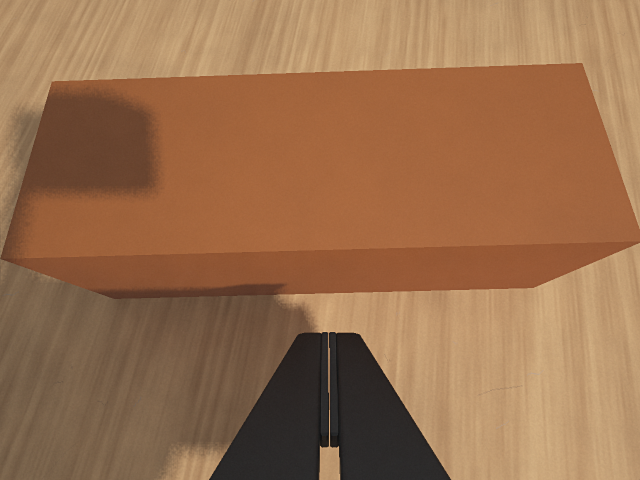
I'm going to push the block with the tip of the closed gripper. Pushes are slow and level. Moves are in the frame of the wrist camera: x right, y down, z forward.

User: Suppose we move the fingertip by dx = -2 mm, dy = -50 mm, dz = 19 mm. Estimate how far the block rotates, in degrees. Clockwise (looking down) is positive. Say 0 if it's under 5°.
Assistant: 0

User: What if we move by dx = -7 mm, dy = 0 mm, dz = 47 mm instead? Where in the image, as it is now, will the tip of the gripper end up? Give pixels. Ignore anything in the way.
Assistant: [308, 306]

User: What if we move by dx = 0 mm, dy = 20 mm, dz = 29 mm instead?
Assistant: [326, 371]

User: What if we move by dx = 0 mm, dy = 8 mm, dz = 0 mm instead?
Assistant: [328, 367]
